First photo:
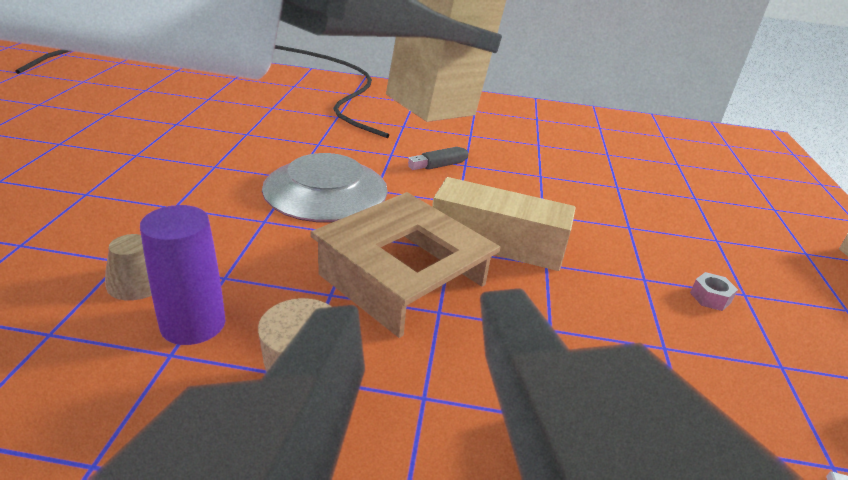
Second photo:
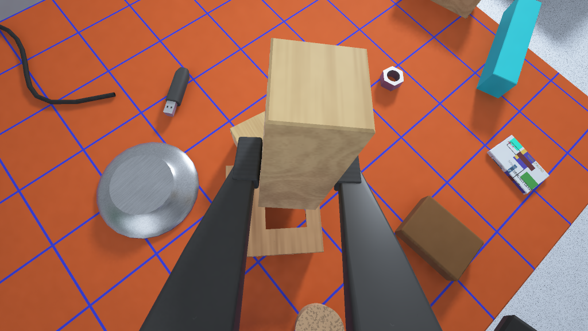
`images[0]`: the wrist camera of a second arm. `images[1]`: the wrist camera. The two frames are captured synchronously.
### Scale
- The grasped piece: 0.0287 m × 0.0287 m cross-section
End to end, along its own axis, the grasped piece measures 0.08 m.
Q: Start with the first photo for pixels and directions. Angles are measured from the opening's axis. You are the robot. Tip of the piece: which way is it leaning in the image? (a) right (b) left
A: b
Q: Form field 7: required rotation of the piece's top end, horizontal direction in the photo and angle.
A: Left, 7°
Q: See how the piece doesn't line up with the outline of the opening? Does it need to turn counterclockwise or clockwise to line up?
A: counterclockwise
